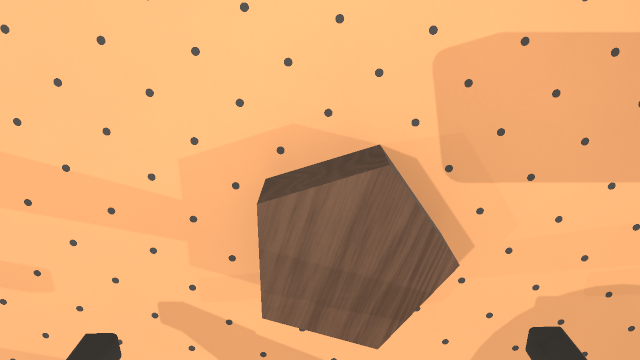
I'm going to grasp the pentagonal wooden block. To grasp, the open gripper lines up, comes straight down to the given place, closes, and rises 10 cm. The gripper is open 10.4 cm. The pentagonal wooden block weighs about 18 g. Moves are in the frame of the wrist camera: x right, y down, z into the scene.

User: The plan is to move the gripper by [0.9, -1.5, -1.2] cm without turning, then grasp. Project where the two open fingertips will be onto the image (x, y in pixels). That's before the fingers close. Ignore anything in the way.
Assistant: [137, 297] and [592, 291]

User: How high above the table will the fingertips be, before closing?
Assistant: 2.6 cm

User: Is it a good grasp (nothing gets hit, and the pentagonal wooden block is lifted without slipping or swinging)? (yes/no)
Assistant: no

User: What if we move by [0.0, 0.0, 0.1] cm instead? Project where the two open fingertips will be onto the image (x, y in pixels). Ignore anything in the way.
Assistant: [121, 343] and [524, 337]
